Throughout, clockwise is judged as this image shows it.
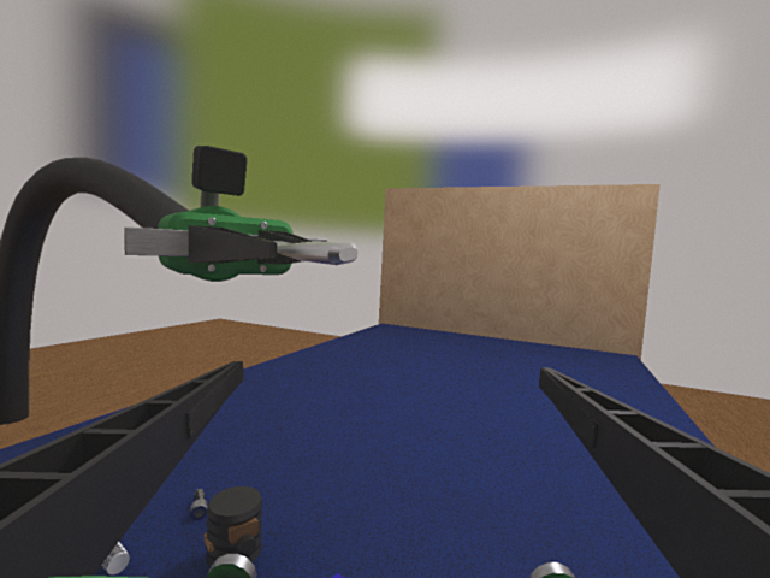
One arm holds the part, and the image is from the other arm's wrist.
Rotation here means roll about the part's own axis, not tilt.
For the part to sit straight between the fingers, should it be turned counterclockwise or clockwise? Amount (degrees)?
Clockwise, 11°
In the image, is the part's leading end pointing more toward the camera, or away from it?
Toward
